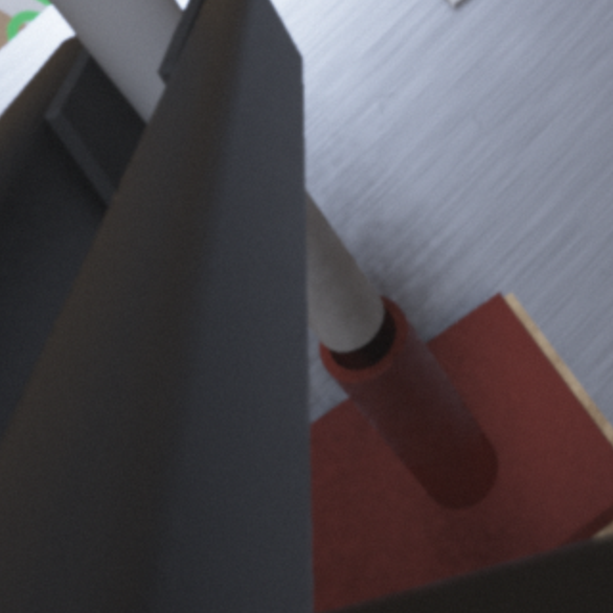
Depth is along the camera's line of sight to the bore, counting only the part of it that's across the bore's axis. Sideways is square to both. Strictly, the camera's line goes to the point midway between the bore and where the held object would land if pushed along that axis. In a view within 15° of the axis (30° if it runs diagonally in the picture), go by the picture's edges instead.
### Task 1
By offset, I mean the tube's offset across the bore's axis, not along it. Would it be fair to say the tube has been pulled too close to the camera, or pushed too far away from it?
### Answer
pulled
